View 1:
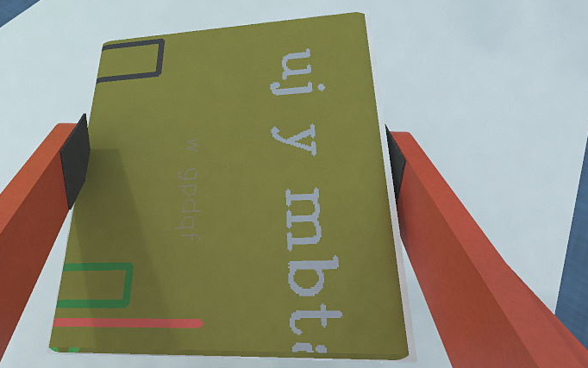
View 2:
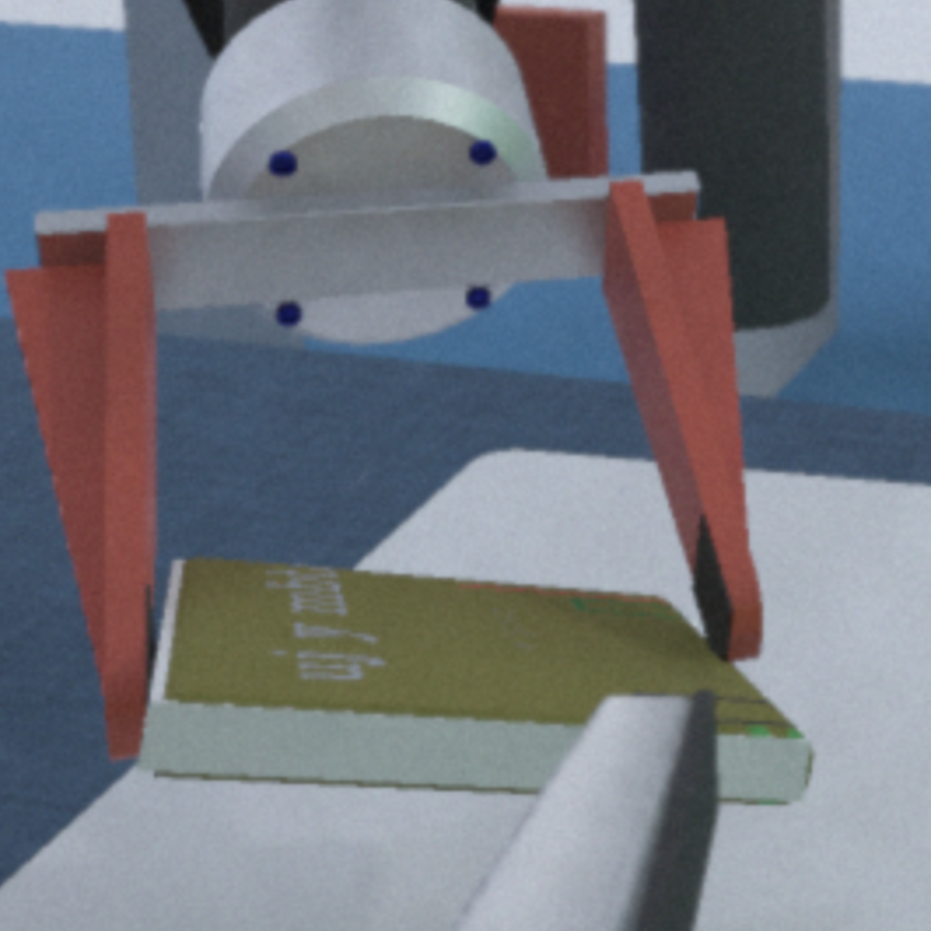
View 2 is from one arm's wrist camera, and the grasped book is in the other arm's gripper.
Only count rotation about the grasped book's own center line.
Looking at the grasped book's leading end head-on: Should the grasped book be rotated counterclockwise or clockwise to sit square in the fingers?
Counterclockwise
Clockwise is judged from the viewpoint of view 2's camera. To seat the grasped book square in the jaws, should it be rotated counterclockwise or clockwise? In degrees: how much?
Counterclockwise, 13°
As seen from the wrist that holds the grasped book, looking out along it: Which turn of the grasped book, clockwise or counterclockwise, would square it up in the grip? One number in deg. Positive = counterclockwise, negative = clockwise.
-13
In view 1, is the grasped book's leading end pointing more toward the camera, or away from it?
Away
